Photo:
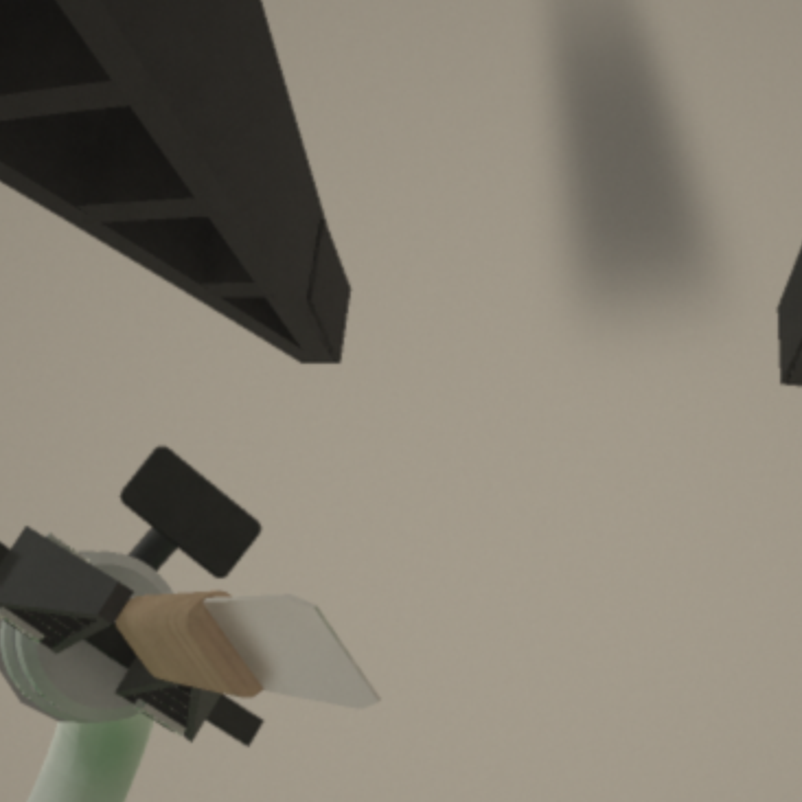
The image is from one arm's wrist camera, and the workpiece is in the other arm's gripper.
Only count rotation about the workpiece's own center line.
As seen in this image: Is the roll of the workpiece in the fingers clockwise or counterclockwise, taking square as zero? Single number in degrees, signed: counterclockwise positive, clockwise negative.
-20

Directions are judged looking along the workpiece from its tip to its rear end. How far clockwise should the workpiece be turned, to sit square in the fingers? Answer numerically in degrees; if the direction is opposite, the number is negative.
-20

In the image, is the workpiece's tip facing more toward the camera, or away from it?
Toward

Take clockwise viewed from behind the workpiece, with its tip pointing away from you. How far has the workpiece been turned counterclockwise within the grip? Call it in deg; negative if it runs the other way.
20
